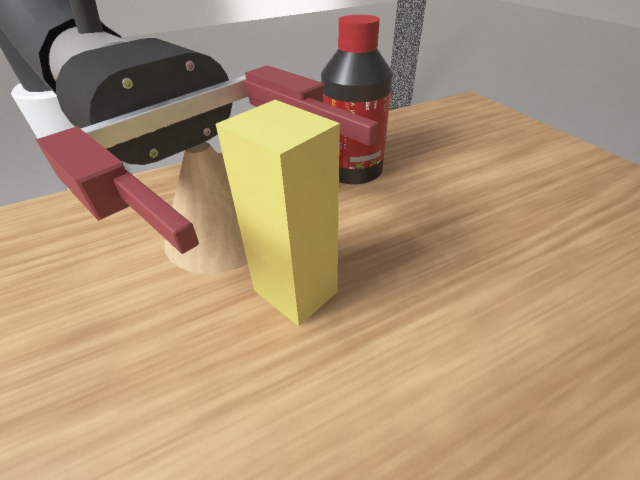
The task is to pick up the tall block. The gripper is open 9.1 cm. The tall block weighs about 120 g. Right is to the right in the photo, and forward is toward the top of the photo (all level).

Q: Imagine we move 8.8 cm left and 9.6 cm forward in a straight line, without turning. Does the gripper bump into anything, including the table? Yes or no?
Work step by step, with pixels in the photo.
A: Path of the gripper's tip: (297, 177) to (157, 92)
Height above the table: 9.3 cm to 9.3 cm
Nothing is in the way.
Answer: No
